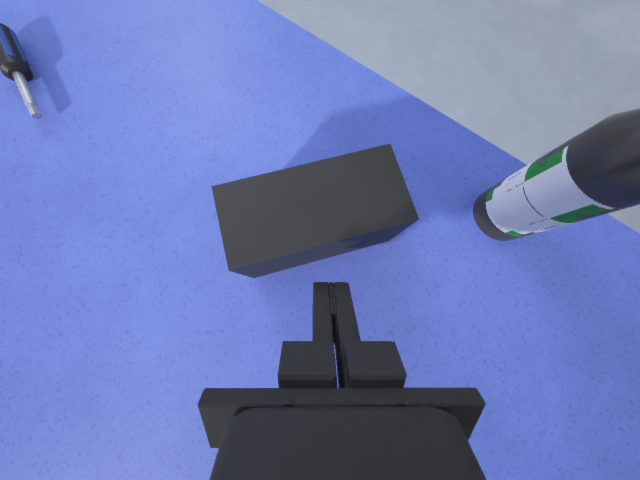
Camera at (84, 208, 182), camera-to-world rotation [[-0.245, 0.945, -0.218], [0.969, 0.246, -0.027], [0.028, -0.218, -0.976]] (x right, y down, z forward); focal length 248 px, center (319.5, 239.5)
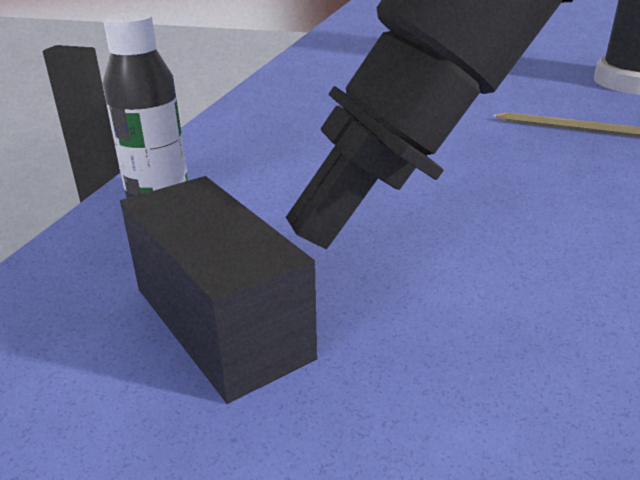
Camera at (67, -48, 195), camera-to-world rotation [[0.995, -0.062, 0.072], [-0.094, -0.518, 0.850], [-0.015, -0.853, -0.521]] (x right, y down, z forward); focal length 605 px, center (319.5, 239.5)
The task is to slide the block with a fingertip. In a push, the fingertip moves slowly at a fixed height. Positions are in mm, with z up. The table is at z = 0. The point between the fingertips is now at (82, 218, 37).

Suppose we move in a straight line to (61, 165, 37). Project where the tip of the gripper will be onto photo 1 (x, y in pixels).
(252, 238)

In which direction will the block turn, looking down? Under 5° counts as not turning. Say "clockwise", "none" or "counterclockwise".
clockwise

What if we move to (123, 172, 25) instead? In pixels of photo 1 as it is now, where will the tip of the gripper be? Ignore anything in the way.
(237, 345)

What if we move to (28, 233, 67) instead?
(390, 196)
